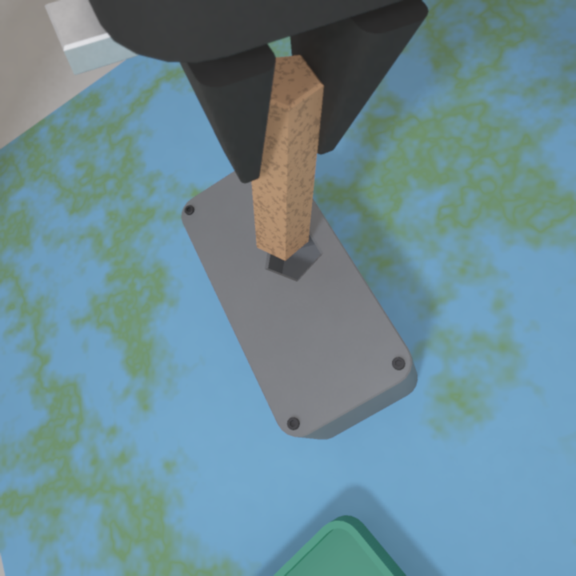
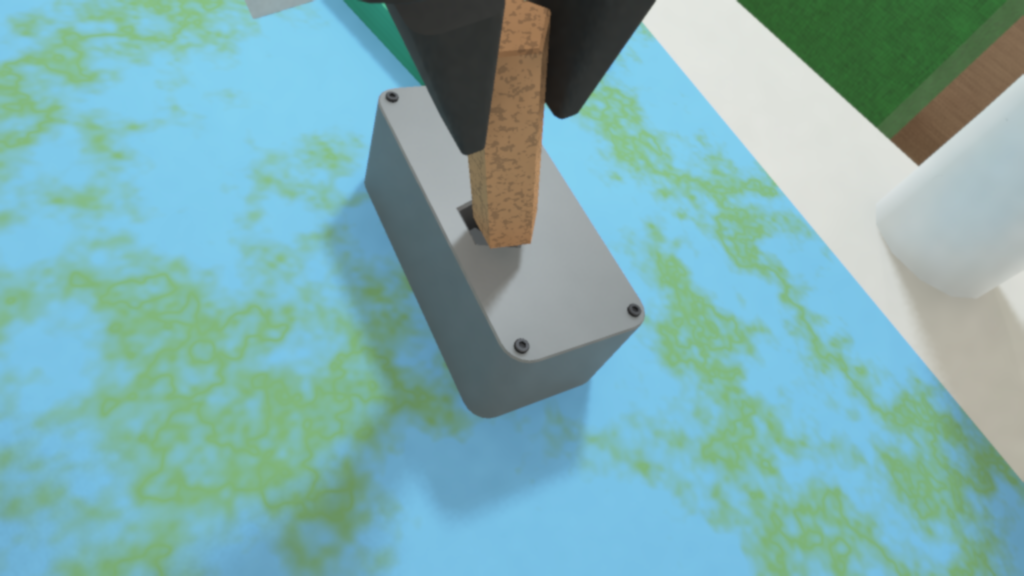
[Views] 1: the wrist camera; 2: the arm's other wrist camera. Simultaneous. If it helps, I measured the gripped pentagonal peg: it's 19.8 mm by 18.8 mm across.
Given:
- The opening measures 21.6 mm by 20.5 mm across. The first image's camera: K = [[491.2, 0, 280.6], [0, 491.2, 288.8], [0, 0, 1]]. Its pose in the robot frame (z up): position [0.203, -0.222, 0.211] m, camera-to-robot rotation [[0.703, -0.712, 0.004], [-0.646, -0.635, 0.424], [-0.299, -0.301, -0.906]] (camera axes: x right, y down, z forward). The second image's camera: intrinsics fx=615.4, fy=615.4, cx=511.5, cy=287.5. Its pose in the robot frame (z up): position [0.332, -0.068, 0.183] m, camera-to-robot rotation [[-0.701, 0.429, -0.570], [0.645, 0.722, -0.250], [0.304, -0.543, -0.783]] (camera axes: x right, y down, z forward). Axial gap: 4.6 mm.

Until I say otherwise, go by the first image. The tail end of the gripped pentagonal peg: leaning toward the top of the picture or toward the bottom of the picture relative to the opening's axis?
Up
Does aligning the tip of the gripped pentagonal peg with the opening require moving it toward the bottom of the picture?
Yes
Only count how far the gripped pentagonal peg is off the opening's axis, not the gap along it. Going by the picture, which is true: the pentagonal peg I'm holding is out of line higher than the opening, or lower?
higher
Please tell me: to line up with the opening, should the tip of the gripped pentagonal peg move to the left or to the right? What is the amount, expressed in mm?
3 mm right
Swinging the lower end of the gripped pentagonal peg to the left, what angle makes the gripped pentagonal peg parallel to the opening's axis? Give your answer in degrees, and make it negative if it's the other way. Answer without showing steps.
-17
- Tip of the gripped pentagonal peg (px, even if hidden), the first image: [281, 238]
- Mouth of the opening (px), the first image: [292, 252]
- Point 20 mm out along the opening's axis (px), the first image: [276, 231]
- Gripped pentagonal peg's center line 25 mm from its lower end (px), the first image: [281, 198]
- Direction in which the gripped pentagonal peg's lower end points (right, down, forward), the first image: [0.00, 0.45, 0.89]
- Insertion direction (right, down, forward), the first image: [0.30, 0.30, 0.91]
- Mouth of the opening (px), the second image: [493, 220]
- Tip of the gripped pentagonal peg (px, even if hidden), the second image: [506, 223]
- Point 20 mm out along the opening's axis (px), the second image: [513, 177]
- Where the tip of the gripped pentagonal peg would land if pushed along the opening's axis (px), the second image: [502, 233]
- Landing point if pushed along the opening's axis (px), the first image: [284, 242]
